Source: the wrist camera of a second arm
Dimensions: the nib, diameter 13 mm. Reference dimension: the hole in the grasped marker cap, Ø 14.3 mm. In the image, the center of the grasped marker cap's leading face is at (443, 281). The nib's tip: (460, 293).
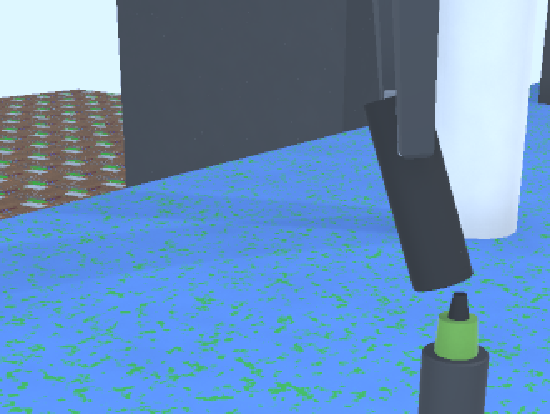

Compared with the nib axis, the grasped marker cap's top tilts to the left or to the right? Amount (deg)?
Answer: 19° left
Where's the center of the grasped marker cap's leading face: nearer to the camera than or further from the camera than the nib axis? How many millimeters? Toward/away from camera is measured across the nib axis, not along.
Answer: 1 mm further
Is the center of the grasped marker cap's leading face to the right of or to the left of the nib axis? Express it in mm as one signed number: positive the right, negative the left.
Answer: -5
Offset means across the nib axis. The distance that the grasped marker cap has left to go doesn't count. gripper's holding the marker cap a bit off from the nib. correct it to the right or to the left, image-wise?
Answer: to the right
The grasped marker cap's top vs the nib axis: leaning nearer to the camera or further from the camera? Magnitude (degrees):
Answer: 6° further
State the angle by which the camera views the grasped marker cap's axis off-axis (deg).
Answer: 78
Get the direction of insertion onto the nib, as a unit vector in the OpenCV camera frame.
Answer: [-0.05, 0.94, 0.33]
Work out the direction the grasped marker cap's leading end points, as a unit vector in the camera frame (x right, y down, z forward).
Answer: [0.26, 0.94, 0.20]
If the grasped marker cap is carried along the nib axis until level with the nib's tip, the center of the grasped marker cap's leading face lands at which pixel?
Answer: (442, 291)
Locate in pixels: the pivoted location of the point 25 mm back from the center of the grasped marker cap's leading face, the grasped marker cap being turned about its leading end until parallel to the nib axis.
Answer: (449, 197)
